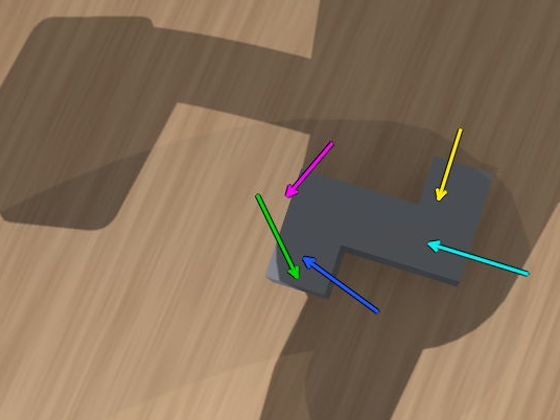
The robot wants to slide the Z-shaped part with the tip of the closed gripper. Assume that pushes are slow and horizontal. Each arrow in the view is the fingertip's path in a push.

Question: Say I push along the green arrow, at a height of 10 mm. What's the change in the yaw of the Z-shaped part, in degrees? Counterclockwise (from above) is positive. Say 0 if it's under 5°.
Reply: 21
